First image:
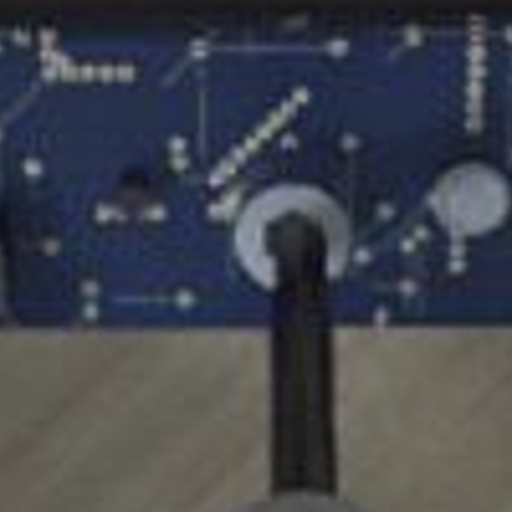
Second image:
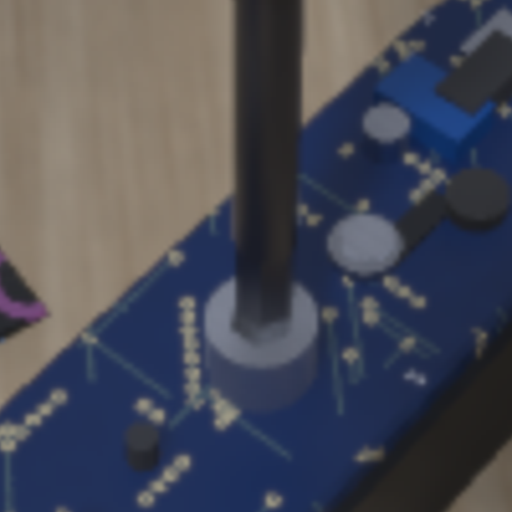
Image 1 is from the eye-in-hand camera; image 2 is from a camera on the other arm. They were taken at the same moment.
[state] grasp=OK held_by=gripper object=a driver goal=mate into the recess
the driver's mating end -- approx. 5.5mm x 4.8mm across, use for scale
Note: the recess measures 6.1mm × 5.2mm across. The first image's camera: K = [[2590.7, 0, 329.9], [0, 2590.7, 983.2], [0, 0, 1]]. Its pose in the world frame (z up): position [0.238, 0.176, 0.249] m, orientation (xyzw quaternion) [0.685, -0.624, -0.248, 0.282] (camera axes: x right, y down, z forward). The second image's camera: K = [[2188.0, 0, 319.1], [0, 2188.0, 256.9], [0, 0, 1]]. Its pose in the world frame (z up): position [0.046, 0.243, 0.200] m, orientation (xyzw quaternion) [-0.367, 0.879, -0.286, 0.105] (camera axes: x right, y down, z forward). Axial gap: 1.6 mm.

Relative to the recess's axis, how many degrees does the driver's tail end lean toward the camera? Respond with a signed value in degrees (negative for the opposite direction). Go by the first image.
0

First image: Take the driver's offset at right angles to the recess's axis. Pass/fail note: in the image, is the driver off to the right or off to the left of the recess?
Off to the right

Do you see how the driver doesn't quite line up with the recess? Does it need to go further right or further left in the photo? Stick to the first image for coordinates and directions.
It needs to go further left.

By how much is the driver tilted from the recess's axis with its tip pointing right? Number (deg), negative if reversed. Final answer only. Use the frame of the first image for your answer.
0
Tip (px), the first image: (301, 246)
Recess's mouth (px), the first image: (293, 239)
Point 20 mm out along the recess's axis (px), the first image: (293, 355)
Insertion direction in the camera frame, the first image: [-0.01, -0.70, 0.72]
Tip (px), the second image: (265, 304)
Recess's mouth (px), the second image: (261, 319)
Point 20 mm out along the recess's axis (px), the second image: (262, 185)
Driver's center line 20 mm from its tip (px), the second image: (266, 167)
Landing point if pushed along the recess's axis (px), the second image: (265, 313)
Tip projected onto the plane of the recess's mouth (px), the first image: (301, 238)
